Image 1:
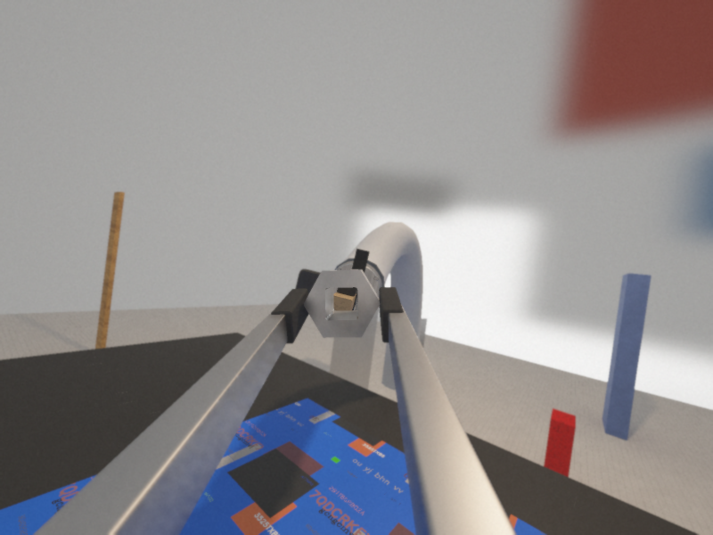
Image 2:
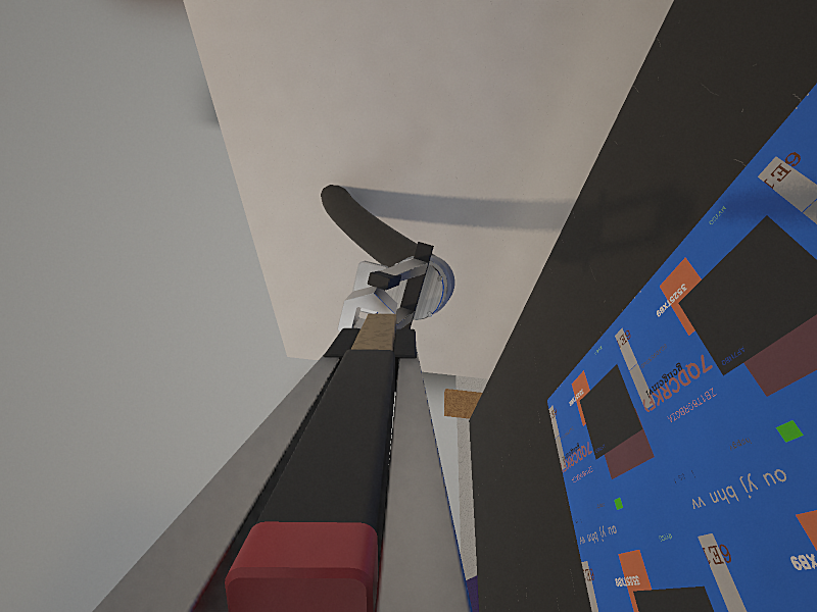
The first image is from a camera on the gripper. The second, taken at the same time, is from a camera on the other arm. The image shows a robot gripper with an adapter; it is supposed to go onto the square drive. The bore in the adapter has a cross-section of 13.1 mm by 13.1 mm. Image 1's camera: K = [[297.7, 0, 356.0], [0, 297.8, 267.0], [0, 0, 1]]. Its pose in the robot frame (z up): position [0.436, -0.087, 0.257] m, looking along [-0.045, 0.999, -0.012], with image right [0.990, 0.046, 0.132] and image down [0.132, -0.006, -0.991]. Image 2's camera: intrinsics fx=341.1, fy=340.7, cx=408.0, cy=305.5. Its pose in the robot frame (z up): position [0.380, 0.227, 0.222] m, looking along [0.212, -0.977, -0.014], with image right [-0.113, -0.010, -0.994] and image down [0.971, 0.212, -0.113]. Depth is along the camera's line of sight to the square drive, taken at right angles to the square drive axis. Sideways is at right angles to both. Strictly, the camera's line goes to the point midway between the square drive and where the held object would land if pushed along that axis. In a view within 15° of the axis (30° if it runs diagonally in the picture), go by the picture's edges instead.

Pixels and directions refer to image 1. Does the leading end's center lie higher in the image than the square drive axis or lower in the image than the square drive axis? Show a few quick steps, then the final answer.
Leading end at (346, 297), square drive at (339, 308)
Gap along the axis ≈ 24.7 mm
Pushed straight on, it lands at (350, 293)
Its miss has a component of 15.1 px toward the top of the picture
Scale that way ≈ 1.74 px/mm
Offset = 15.1 / 1.74 = 8.7 mm
Final answer: Higher
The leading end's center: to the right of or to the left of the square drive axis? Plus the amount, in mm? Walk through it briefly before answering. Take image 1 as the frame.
Leading end at (346, 297), square drive at (339, 308)
Gap along the axis ≈ 24.7 mm
Pushed straight on, it lands at (350, 293)
Its miss has a component of 11.0 px to the right
Scale that way ≈ 1.73 px/mm
Offset = 11.0 / 1.73 = 6.4 mm
Final answer: 6.4 mm right
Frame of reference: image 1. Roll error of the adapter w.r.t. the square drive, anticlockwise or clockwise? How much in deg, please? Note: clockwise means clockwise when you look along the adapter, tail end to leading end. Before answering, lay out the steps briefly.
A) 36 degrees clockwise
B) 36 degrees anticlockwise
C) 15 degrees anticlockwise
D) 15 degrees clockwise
Across its leading end, its midline runs from (317, 297) to (376, 296)
Matched to the square drive, that would run from (318, 290) to (375, 304)
So it's rolled about 15° anticlockwise
Final answer: C
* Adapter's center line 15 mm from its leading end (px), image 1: (344, 300)
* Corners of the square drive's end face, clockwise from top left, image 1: (331, 294), (352, 300), (347, 321), (326, 316)
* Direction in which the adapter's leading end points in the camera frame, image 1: [0.04, 0.00, 1.00]
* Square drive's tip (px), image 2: (382, 327)
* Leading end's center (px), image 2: (366, 322)
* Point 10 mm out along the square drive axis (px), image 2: (383, 321)
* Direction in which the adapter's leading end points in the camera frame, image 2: [0.00, 0.21, -0.98]
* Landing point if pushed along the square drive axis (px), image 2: (359, 336)
